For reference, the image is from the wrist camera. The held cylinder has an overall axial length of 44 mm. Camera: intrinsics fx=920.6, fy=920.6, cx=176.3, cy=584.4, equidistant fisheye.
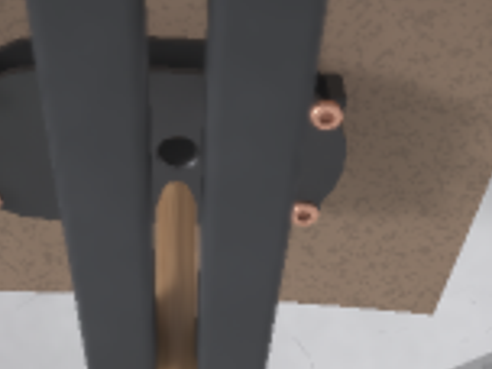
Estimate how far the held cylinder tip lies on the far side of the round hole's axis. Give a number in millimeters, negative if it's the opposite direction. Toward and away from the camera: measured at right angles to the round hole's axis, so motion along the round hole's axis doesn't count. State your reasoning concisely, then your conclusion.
Tip at (176, 190), round hole at (177, 153)
Gap along the axis ≈ 13.9 mm
Pushed straight in, it lands at (176, 138)
Its miss has a component of 14.7 px towards the camera
Scale that way ≈ 4.47 px/mm
Offset = 14.7 / 4.47 = 3.3 mm
Final answer: -3.3
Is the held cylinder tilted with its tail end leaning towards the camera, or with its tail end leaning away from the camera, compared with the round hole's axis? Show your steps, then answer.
Tip at (176, 190)
30 mm back along its center line: (176, 346)
If it were straight, that would be at (176, 328)
The difference has a component of 19.8 px away from the camera
At about 4.53 px/mm, that's 19.8 / 4.53 = 4.4 mm
Its tail end leans asin(4.4 / 30) = 8° that way, so its tip points towards the camera
Final answer: Away
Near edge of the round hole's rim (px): (177, 138)
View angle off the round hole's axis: 38 degrees
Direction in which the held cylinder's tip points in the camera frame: [0.00, -0.96, 0.29]
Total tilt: 8 degrees
